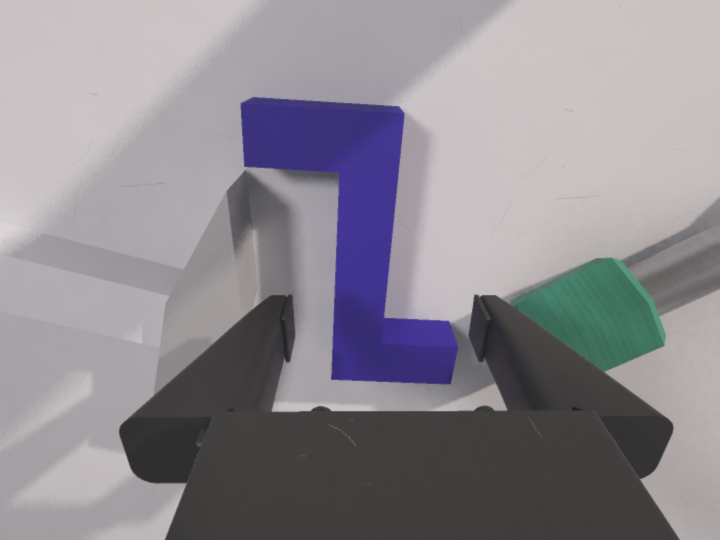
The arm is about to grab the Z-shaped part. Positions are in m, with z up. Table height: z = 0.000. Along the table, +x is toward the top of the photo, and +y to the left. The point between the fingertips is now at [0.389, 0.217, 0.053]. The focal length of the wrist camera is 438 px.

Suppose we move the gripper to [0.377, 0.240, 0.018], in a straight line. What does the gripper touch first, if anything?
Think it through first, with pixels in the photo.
Path of the gripper's tip: [382, 315] to [327, 296]
Height above the table: 0.053 m to 0.018 m
After 0.031 m, a finger hits the hammer at [237, 290].
Answer: The hammer

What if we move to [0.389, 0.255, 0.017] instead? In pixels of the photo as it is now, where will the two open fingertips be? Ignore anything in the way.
[216, 270] and [363, 270]

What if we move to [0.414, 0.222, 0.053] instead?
[274, 251] and [465, 251]

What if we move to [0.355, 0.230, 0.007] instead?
[284, 324] and [414, 324]

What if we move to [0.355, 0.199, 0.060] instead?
[348, 402] and [514, 402]

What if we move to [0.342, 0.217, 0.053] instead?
[302, 415] and [457, 414]

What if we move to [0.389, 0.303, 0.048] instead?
[61, 309] and [235, 309]
